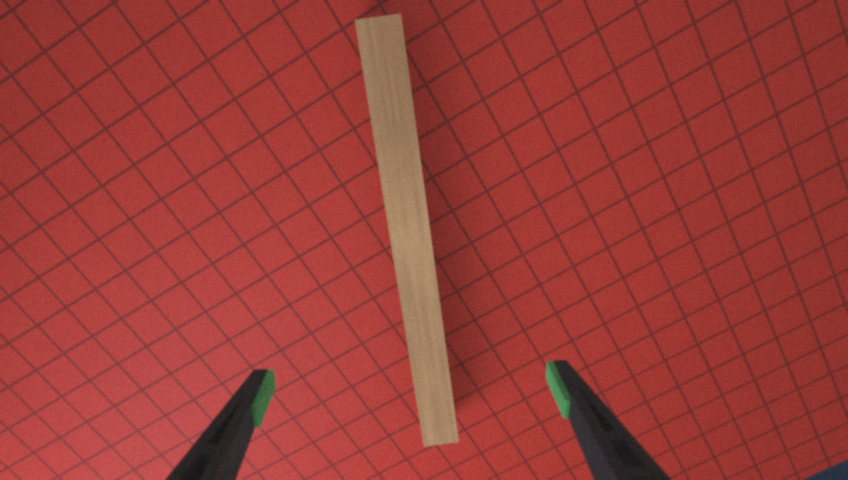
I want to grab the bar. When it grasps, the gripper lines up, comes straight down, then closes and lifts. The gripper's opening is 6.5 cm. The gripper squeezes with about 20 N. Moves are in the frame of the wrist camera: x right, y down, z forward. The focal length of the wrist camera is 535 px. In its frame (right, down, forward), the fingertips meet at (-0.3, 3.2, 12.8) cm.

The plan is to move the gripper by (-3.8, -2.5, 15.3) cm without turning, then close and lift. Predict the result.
A finger hits the bar on the way in.
